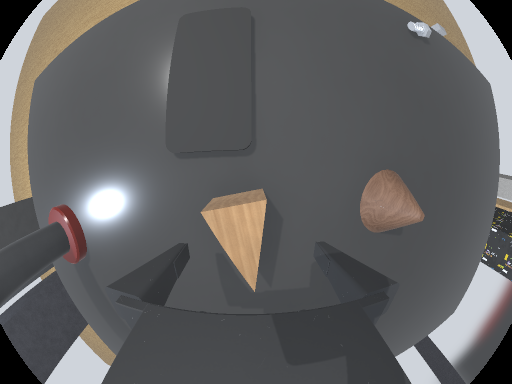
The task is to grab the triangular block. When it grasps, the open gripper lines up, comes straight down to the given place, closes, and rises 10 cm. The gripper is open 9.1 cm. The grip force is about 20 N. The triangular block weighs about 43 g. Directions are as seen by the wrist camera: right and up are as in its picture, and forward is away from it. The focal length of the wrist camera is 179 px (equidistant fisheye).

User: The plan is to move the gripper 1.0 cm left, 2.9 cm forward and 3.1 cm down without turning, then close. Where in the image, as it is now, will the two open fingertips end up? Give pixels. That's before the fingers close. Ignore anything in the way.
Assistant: [192, 271] and [291, 271]

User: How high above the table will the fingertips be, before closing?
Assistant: 2.2 cm

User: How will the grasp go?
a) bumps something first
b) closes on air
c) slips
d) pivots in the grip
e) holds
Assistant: e

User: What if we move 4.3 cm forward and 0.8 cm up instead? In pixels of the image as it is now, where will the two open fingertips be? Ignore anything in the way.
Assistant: [204, 228] and [300, 227]

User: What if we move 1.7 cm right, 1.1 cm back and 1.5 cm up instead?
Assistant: [206, 235] and [343, 230]

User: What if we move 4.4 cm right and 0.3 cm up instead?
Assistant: [249, 248] and [364, 239]

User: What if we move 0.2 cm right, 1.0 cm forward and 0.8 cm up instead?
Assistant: [195, 236] and [313, 234]

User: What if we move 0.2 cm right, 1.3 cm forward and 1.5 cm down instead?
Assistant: [197, 263] and [310, 261]

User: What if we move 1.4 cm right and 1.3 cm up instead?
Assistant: [206, 233] and [332, 230]

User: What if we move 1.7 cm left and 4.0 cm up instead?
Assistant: [165, 194] and [292, 193]

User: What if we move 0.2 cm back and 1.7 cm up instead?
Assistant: [186, 228] and [316, 226]
